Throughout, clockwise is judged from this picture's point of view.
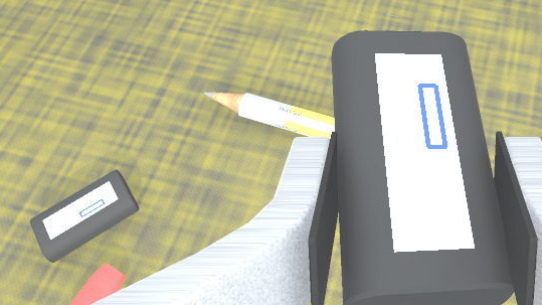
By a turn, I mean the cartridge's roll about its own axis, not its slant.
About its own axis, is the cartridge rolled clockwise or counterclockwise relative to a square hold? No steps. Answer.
Clockwise
